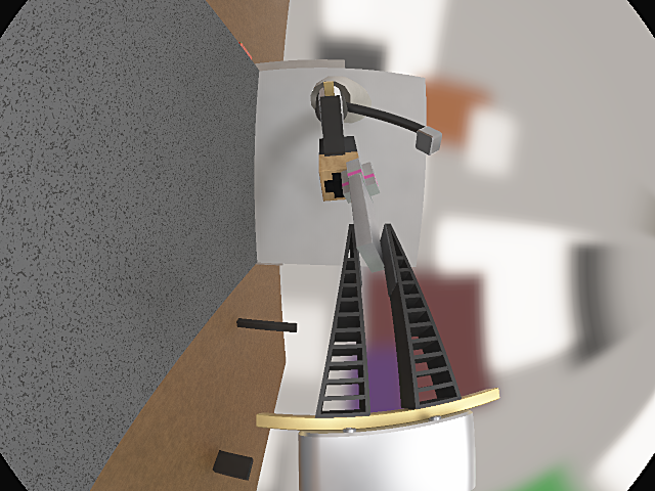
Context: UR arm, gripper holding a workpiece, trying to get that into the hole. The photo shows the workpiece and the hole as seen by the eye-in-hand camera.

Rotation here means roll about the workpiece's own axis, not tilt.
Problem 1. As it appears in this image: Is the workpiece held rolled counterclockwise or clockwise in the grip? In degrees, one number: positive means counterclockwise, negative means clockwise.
24
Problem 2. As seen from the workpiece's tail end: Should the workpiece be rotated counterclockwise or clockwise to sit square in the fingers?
Clockwise
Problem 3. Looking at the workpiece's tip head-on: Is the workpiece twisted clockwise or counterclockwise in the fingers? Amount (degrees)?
Clockwise, 24°
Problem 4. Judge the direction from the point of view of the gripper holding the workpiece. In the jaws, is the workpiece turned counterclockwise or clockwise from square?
Counterclockwise
